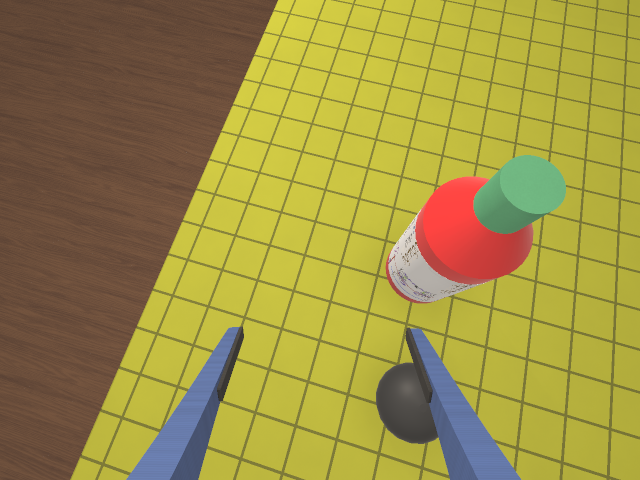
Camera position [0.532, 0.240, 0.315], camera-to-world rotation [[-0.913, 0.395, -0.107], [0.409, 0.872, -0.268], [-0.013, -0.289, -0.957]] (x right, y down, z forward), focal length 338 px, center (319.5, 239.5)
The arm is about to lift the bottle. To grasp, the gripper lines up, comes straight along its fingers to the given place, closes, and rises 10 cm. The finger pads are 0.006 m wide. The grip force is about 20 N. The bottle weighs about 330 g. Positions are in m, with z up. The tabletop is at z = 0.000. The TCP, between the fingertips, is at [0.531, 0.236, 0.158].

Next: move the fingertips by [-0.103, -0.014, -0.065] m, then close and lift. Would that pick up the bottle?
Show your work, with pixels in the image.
Open fingertips: [400, 250] and [508, 251]
Their height above the table: 0.093 m
Way in: clear.
The fingers overlap it by 0.042 m from their tips.
Width at the pads: 0.062 m
Once gripped, the pads press on it about 10° from head-on.
Weight: about 330 g
Center of mass: [446, 249]
The pads can hold that.
Answer: Yes

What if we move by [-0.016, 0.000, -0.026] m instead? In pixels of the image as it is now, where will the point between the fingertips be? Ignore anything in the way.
[351, 320]

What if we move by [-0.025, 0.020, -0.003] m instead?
[393, 351]

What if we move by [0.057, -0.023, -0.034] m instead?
[212, 338]

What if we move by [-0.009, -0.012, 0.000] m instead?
[330, 299]

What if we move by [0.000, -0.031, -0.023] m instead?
[300, 278]

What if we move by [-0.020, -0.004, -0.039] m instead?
[353, 311]

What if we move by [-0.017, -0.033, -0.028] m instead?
[327, 265]

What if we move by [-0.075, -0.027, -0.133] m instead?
[390, 270]
